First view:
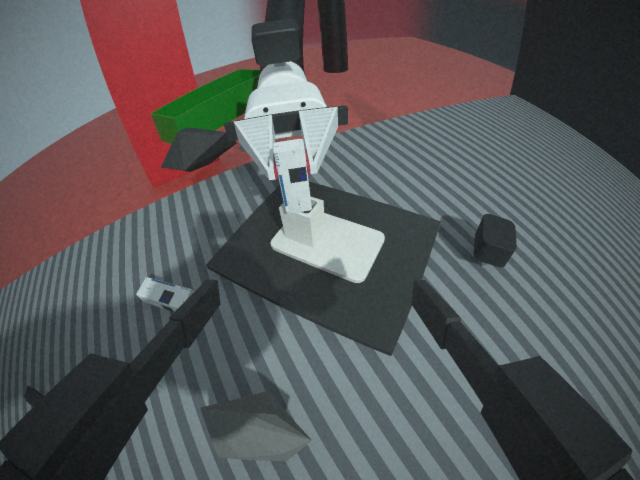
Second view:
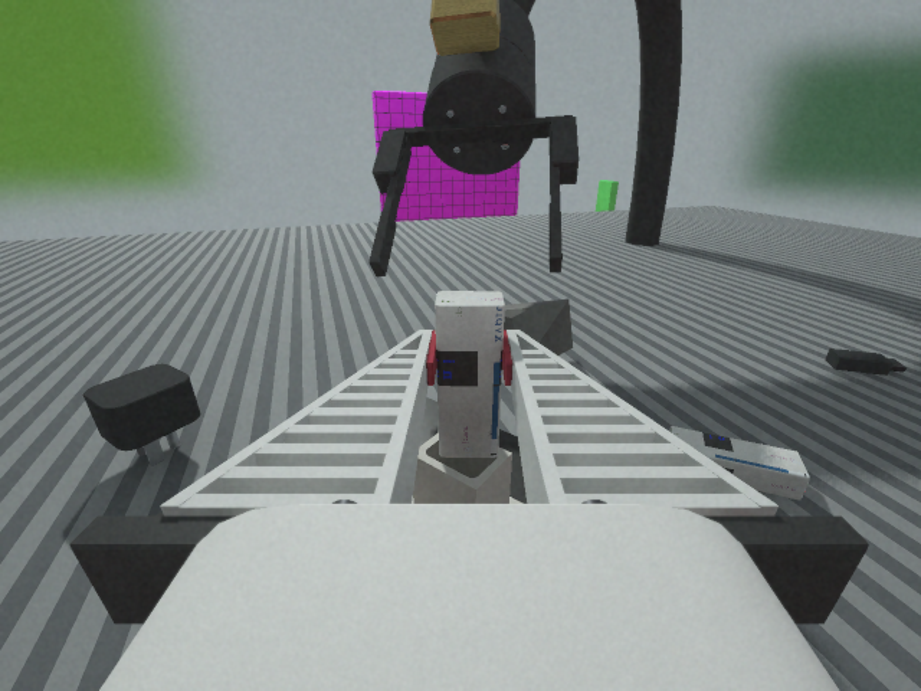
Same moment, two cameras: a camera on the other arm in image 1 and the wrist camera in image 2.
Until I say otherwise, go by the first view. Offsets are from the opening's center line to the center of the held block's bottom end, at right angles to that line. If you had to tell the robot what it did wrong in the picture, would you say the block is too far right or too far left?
I'd say it's too far left.
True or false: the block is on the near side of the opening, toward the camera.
True
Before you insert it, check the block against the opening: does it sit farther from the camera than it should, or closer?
Closer
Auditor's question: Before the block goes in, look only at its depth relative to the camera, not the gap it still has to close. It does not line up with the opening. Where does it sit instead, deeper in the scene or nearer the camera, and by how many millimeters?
Nearer the camera, 3.3 mm
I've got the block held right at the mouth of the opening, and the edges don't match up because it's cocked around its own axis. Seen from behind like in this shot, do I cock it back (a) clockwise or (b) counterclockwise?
a
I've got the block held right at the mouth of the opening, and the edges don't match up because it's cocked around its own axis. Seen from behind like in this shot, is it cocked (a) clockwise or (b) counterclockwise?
b
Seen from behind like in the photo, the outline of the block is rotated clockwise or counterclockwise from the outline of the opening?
counterclockwise
